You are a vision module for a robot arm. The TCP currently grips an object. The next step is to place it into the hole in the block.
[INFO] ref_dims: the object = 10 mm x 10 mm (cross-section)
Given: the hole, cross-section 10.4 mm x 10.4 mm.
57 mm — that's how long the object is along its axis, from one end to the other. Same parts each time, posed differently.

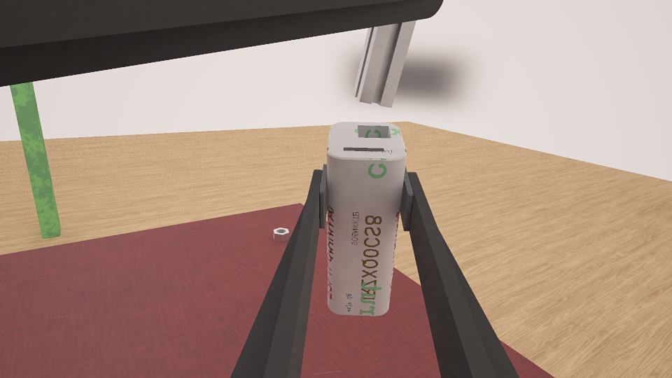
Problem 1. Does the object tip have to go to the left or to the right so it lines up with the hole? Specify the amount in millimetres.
1.3 mm right
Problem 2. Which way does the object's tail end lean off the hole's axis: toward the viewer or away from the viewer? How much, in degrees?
7.9 degrees away
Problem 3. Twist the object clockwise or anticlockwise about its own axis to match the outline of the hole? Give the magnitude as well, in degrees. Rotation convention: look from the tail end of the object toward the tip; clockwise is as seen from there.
10.7 degrees clockwise
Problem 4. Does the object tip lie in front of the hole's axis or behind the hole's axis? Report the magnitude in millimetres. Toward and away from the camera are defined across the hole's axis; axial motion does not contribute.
3.1 mm in front
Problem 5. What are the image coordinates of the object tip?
[371, 101]
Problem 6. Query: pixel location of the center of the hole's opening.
[373, 131]
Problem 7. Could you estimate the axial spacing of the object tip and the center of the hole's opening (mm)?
11.1

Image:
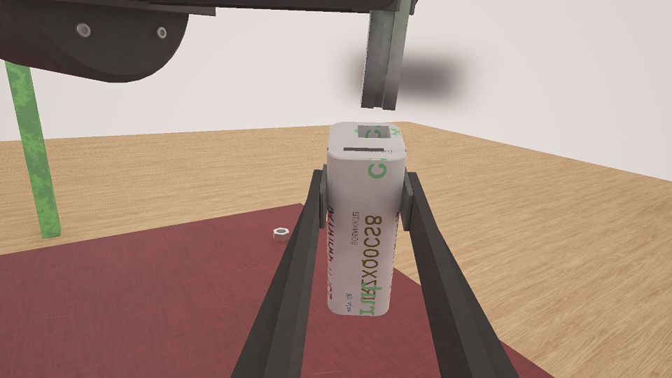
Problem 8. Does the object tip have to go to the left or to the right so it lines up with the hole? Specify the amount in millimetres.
0.4 mm left
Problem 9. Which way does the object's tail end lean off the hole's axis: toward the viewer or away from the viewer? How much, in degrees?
8.2 degrees away
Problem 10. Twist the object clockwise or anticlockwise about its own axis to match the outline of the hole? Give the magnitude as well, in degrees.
0.8 degrees anticlockwise
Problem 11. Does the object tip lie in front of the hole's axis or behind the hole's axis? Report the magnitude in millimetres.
4.0 mm in front
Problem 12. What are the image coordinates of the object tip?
[377, 105]
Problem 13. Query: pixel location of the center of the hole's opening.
[373, 131]
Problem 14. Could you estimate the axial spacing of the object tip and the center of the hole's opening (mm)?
9.9

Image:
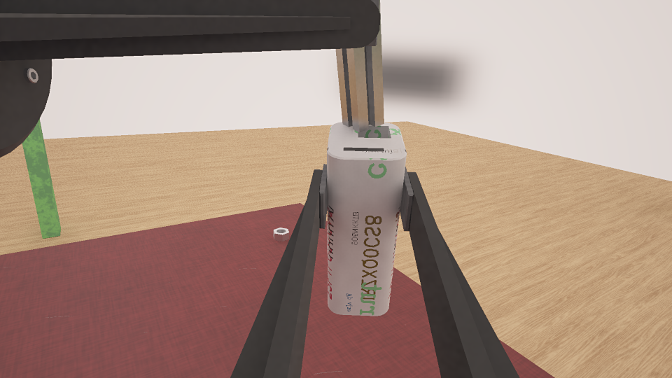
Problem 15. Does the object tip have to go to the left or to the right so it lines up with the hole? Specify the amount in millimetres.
3.7 mm right
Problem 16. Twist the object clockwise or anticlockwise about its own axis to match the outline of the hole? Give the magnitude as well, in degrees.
34.0 degrees clockwise
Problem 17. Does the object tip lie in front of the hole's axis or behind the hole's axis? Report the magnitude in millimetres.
4.1 mm behind
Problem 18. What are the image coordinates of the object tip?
[363, 124]
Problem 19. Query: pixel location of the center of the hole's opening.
[373, 131]
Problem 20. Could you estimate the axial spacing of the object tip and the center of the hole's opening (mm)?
0.9

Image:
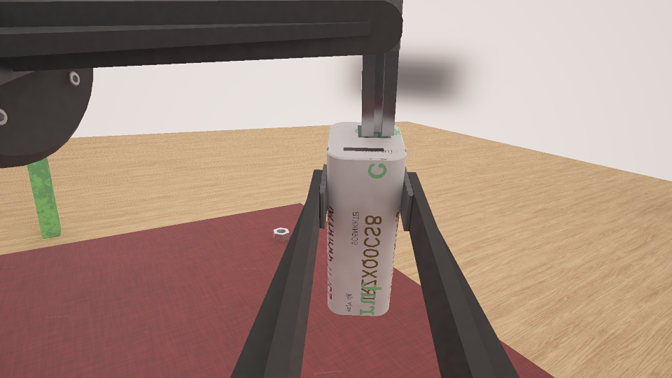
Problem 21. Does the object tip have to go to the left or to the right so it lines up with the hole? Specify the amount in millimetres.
1.0 mm left
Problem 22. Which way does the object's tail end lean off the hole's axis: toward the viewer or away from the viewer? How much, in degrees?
3.3 degrees toward
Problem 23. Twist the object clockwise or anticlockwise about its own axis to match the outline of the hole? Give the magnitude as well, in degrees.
0.7 degrees anticlockwise
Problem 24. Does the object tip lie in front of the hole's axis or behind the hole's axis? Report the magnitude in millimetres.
1.2 mm in front
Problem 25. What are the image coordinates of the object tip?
[377, 129]
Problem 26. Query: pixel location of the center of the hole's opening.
[373, 131]
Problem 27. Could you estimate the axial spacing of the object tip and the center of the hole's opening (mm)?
1.4

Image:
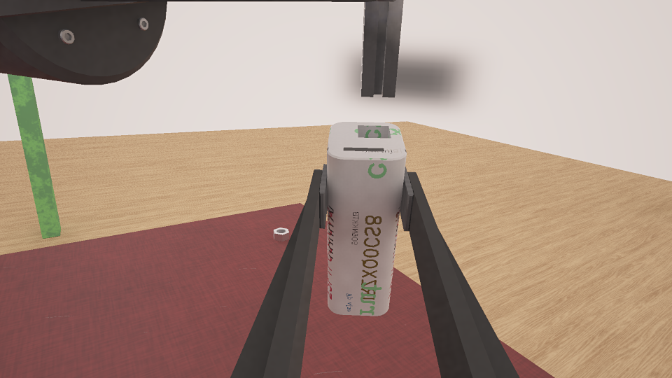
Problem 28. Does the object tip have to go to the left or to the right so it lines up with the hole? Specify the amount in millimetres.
0.2 mm left
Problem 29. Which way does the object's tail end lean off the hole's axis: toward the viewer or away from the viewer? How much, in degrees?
0.1 degrees away
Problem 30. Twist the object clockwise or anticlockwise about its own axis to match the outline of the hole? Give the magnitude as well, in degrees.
0.0 degrees
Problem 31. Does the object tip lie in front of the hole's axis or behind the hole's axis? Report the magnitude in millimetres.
0.0 mm
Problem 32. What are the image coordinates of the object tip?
[376, 92]
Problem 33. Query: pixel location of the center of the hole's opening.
[373, 131]
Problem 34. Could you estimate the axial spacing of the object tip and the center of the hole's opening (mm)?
12.9

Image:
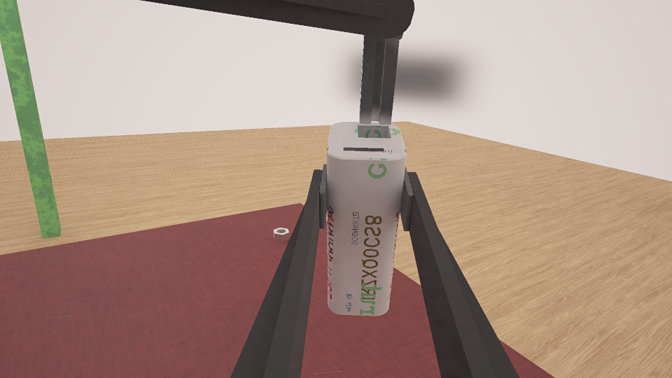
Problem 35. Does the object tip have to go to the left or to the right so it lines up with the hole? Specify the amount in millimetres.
0.1 mm right
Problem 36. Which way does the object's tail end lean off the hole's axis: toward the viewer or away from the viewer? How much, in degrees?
1.5 degrees away
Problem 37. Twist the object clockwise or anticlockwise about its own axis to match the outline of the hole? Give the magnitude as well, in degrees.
0.8 degrees anticlockwise
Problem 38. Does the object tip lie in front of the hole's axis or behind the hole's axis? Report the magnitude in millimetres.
2.7 mm behind
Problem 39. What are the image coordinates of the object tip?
[374, 119]
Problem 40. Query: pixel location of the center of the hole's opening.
[373, 131]
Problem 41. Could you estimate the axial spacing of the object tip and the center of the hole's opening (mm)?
3.2

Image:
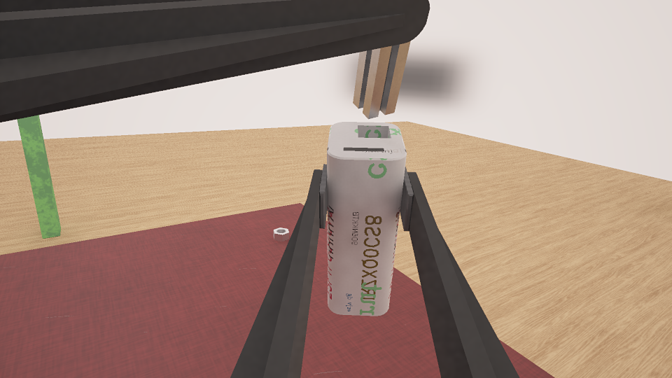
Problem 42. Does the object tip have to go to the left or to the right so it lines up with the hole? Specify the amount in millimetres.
0.6 mm right
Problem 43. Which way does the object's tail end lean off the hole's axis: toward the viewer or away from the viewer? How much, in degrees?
13.4 degrees toward
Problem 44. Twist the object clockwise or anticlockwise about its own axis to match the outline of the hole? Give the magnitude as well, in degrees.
30.6 degrees clockwise
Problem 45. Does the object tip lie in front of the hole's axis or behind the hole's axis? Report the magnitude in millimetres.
4.9 mm behind
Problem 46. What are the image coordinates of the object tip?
[373, 107]
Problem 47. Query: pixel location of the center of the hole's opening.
[373, 131]
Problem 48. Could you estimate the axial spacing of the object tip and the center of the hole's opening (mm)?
6.3

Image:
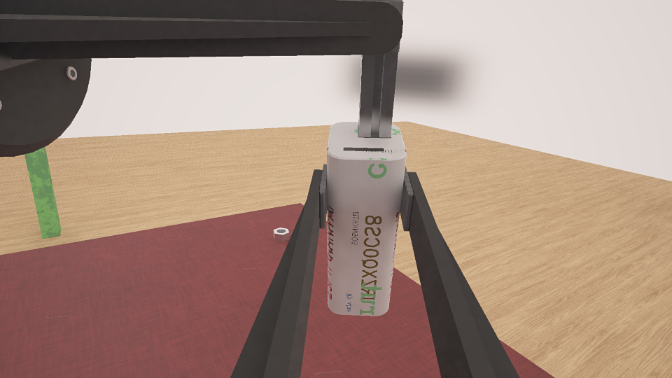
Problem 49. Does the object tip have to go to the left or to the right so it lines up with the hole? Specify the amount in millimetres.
0.0 mm
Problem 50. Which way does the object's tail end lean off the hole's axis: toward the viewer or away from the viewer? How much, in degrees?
0.0 degrees
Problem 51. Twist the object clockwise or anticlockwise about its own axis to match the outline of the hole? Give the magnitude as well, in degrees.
0.0 degrees
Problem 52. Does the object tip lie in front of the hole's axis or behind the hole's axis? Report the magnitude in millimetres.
0.0 mm
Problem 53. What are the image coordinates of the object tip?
[373, 131]
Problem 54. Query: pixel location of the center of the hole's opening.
[373, 131]
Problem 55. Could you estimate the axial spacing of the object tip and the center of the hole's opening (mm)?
0.1
